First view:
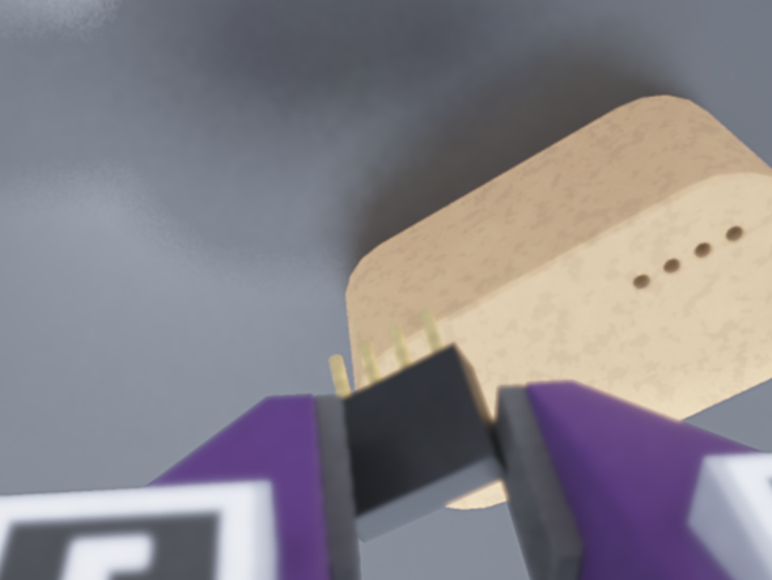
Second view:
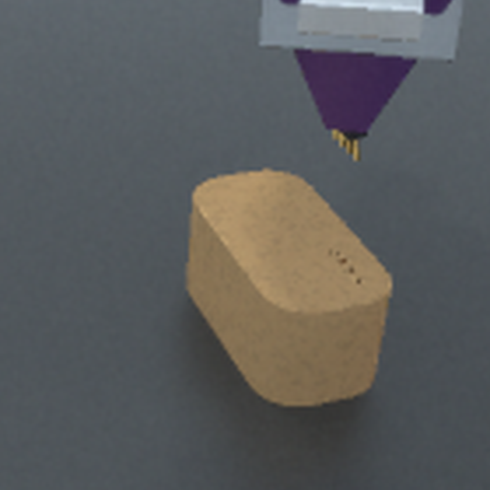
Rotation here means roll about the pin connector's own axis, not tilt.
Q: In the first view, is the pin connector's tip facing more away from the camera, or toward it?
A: Away
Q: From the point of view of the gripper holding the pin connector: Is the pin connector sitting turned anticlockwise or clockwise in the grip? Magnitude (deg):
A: Anticlockwise, 29 deg
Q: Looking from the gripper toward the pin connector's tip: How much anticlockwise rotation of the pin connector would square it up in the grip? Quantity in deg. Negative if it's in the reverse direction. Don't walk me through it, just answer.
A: -29
